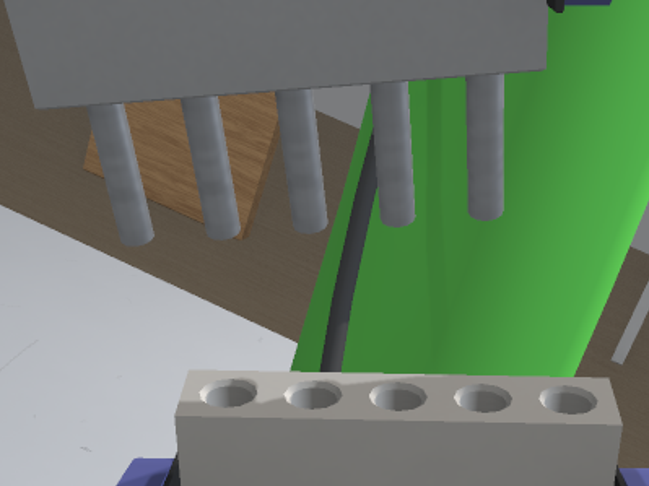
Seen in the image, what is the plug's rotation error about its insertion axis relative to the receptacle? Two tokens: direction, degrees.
anticlockwise 2

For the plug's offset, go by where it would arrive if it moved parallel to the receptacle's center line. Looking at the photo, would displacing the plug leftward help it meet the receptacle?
No

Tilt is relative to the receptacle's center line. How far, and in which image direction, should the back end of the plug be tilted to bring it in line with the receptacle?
5° to the right

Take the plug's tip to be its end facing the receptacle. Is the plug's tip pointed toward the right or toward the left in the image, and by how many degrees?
Toward the right, 5°

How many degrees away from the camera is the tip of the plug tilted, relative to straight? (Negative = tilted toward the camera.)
11°

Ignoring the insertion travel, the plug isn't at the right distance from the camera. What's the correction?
Bring it closer to the camera.
